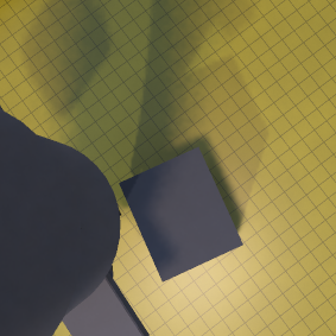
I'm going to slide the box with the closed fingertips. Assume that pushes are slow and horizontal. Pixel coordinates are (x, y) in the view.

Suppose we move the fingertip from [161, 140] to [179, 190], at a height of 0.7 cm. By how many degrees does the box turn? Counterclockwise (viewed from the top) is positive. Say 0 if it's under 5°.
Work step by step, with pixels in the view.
In the view, it goes mostly down.
The center of mass is at [184, 211].
The push's line passes through the center of mass.
Pushing down, through the center of mass, slides it with almost no turn.
Answer: 0
